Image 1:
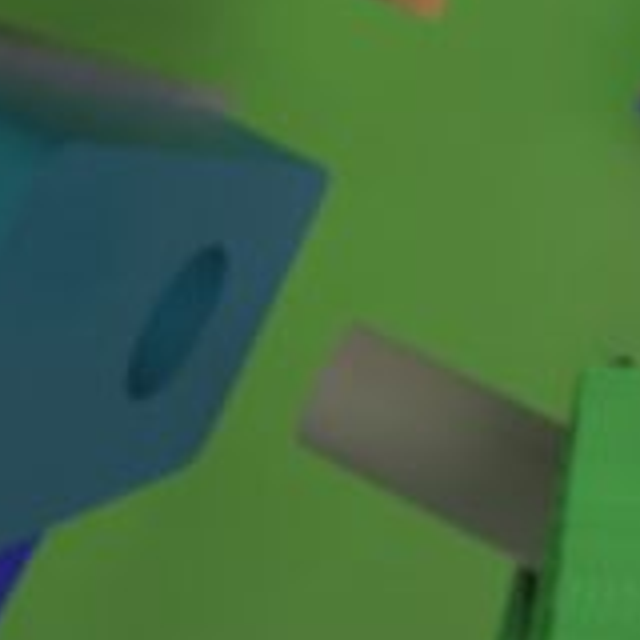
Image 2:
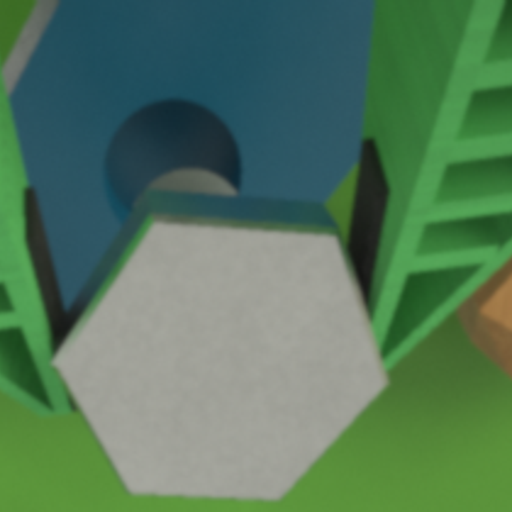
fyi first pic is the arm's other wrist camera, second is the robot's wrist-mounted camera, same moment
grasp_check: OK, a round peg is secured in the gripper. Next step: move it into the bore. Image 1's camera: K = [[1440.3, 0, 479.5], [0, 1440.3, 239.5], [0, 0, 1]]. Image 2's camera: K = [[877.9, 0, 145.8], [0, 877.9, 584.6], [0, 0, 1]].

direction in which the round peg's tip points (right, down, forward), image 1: [-0.88, -0.43, 0.20]

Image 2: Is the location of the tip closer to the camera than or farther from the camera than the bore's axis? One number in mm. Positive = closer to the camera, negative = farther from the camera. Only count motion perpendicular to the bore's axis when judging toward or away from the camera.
-1.7

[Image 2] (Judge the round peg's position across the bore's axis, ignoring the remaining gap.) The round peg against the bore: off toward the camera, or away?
away
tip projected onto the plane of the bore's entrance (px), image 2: (182, 189)
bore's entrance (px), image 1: (178, 323)
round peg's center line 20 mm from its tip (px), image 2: (204, 299)
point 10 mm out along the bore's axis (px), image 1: (262, 368)
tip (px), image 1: (331, 383)
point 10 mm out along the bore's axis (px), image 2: (175, 200)
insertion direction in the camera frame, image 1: [-0.88, -0.45, 0.16]
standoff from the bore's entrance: 17.0 mm
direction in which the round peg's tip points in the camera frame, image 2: [-0.04, -0.63, 0.77]

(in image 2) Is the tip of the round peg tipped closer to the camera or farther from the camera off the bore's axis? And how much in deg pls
0°
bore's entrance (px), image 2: (172, 176)
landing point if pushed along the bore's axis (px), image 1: (188, 306)
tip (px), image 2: (187, 233)
